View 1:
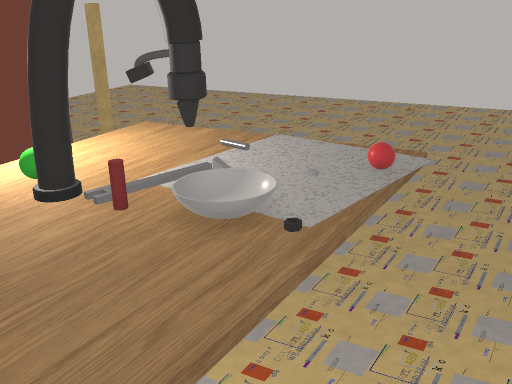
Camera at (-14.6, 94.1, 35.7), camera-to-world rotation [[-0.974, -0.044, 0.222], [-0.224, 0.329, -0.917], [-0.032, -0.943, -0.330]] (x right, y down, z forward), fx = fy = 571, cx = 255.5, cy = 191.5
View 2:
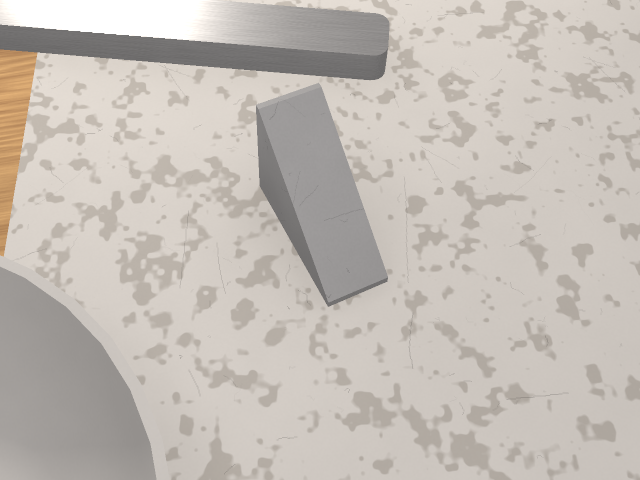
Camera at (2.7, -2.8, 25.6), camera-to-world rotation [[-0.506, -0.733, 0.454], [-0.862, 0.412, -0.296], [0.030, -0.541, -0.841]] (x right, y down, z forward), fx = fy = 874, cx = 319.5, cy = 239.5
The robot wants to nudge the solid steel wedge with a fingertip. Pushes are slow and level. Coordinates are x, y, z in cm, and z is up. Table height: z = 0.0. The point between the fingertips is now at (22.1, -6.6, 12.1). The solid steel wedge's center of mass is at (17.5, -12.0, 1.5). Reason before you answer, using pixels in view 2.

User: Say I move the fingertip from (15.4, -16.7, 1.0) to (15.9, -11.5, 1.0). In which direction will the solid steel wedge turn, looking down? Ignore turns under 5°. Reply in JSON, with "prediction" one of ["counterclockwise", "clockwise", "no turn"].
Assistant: Center of mass: (312, 190)
Path: (457, 189) to (321, 240)
Looking along the push, its line passes 1.7 cm left of the center of mass.
Pushing on the left turns it clockwise.
Answer: {"prediction": "clockwise"}
